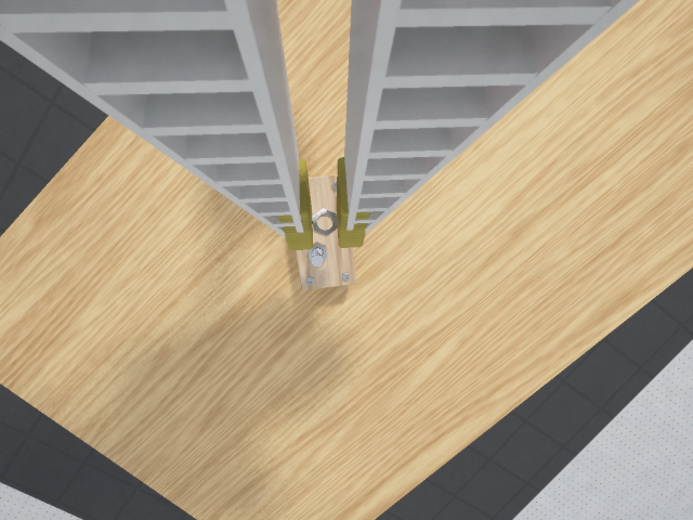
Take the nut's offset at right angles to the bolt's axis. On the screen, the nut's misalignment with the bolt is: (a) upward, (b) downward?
(a) upward

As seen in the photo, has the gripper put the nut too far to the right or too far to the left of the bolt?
It has put it too far to the right.

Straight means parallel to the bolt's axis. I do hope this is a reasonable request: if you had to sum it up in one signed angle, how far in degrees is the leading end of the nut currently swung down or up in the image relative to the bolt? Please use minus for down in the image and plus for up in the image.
-20°

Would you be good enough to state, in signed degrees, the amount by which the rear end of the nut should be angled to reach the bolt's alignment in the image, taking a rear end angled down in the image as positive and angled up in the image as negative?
+20°

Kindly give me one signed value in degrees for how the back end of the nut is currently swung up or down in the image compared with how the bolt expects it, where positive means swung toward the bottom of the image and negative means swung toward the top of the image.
-20°
